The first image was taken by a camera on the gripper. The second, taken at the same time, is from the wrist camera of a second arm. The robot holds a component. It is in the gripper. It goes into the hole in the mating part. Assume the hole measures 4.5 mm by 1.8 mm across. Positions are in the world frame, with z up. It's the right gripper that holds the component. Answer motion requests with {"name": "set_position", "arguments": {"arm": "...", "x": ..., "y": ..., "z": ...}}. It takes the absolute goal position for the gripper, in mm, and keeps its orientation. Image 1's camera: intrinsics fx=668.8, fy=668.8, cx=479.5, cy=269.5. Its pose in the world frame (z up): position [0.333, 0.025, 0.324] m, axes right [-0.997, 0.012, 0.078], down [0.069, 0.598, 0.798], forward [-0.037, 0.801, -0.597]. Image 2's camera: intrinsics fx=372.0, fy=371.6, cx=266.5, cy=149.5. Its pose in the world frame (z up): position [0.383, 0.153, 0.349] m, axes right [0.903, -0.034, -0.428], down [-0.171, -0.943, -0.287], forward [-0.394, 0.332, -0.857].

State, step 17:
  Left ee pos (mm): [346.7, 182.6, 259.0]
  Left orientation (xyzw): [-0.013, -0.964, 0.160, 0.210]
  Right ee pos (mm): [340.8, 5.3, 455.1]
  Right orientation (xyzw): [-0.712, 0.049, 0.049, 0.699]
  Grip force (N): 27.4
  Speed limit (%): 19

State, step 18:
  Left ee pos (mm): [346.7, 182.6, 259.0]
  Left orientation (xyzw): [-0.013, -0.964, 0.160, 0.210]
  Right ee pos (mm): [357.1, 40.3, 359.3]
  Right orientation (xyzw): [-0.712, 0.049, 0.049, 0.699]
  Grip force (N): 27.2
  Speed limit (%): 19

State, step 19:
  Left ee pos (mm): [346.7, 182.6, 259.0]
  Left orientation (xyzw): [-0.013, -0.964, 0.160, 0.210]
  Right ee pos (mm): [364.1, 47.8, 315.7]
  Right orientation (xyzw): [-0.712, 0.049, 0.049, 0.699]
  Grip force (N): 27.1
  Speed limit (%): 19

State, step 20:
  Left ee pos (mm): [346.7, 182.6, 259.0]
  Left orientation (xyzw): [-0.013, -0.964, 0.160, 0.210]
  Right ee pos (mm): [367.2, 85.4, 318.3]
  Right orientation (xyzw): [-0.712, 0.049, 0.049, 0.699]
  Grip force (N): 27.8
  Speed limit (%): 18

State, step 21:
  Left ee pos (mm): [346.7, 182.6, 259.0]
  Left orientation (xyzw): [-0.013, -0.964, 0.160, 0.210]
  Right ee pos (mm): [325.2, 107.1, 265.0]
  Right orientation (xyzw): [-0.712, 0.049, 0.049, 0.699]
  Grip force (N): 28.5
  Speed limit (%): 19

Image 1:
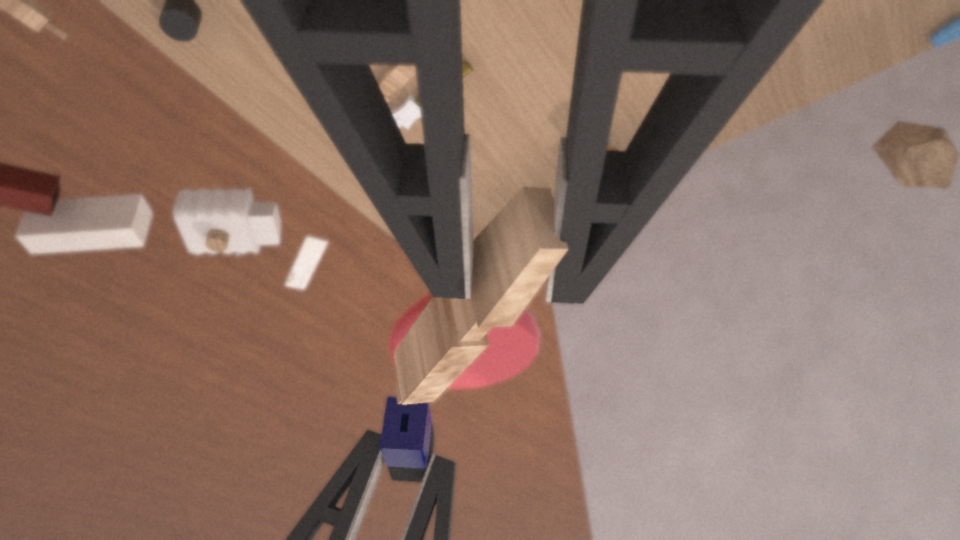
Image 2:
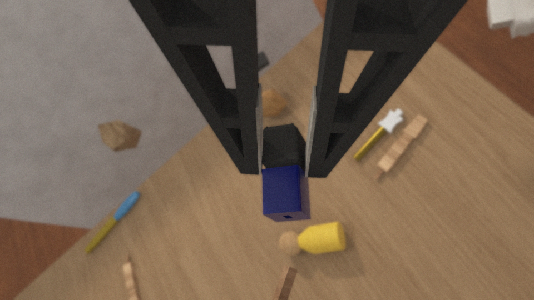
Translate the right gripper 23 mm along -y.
{"name": "set_position", "arguments": {"arm": "right", "x": 325.2, "y": 84.1, "z": 265.0}}

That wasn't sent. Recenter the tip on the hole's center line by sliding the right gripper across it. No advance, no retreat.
{"name": "set_position", "arguments": {"arm": "right", "x": 325.4, "y": 107.1, "z": 266.2}}

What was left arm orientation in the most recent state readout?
[-0.013, -0.964, 0.160, 0.210]
